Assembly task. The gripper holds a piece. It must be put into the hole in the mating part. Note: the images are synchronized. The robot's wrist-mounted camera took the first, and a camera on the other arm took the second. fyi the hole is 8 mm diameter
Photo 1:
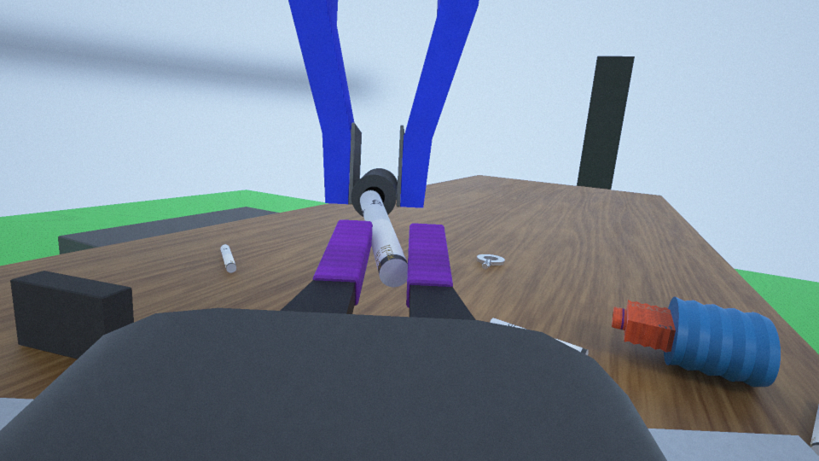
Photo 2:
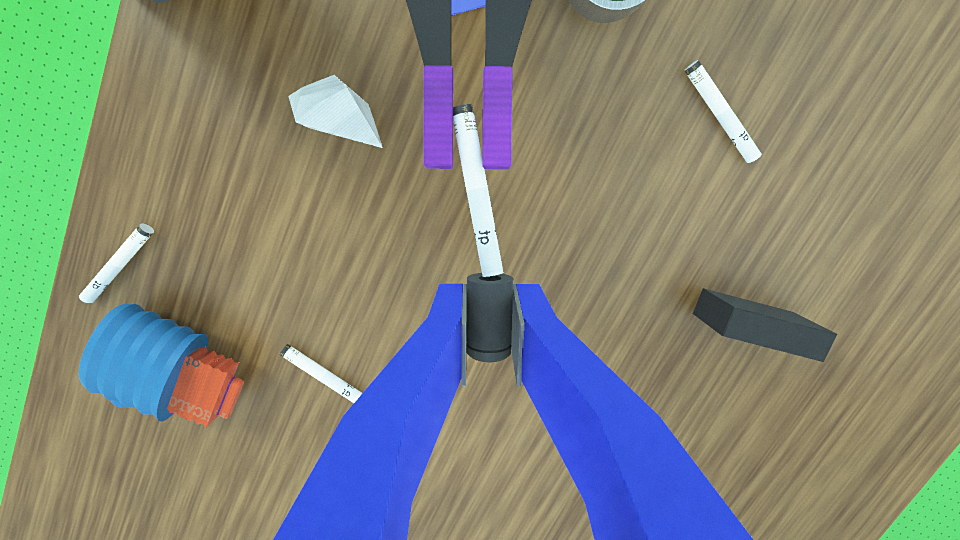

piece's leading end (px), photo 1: (370,200)
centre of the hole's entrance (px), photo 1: (373,197)
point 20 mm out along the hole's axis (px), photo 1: (368,206)
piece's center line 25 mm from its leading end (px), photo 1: (378,224)
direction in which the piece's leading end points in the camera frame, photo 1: [-0.18, -0.36, 0.92]
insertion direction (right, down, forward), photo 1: [0.01, -0.22, 0.98]
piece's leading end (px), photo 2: (493,274)
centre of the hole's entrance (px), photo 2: (490,278)
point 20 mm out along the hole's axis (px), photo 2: (491,221)
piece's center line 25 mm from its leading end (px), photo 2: (479,204)
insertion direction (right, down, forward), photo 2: [-0.01, 0.97, 0.24]
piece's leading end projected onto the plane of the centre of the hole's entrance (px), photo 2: (493,277)
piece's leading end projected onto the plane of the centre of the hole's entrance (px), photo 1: (370,200)
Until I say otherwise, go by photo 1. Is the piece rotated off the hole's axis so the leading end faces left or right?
left
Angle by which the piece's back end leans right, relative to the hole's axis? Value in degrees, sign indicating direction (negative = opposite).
10.8
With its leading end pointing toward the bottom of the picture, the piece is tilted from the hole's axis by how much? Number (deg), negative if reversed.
-8.4
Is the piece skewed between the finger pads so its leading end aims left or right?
left
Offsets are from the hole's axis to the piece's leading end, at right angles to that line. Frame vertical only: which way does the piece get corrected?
Toward the top
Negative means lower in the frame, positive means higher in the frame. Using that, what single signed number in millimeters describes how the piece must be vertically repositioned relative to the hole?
+1.0 mm
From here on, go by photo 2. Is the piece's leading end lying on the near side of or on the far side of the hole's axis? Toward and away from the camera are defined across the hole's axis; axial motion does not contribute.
far side
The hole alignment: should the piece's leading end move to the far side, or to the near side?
near side
